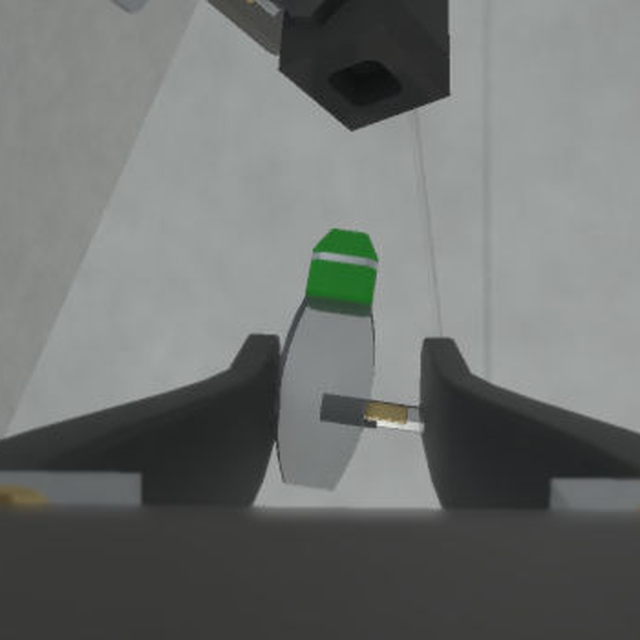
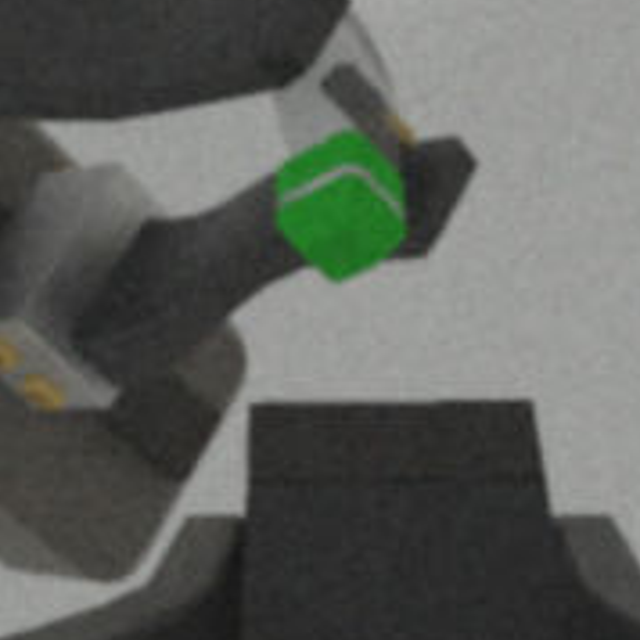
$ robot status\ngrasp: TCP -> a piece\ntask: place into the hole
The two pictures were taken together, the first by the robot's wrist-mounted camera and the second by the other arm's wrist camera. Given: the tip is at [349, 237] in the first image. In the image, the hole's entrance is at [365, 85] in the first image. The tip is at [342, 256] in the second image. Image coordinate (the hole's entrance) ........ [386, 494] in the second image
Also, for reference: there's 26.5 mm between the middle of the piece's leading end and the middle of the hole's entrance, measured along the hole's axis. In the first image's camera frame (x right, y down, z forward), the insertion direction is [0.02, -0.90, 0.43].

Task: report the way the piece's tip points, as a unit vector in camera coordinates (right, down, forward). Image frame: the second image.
[0.05, 0.76, -0.65]
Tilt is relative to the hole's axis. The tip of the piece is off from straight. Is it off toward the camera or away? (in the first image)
toward
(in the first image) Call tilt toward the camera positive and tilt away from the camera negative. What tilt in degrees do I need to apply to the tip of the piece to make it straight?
-4°
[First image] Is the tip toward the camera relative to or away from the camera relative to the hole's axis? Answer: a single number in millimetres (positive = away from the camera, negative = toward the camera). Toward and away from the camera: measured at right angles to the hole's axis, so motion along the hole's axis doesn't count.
-1.8
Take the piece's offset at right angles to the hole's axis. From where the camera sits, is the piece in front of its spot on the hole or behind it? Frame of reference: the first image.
in front
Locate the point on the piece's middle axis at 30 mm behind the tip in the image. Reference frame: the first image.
[311, 466]
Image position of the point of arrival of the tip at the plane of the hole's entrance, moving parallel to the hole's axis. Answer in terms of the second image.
[353, 494]
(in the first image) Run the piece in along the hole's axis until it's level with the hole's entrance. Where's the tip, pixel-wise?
[356, 77]
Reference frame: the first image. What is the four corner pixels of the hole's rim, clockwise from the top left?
[322, 78], [374, 57], [408, 91], [358, 110]
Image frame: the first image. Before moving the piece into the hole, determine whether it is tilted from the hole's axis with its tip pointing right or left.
Right
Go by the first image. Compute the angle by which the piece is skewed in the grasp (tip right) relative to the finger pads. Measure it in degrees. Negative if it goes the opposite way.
7
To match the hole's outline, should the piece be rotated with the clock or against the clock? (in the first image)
against
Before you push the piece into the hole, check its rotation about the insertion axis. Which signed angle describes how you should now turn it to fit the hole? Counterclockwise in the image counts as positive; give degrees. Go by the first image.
+36°
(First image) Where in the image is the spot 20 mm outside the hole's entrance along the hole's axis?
[361, 202]
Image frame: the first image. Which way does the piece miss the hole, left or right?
left
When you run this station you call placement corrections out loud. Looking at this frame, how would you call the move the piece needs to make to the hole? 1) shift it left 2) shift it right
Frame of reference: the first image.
2
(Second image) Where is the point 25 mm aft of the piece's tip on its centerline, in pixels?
[335, 59]
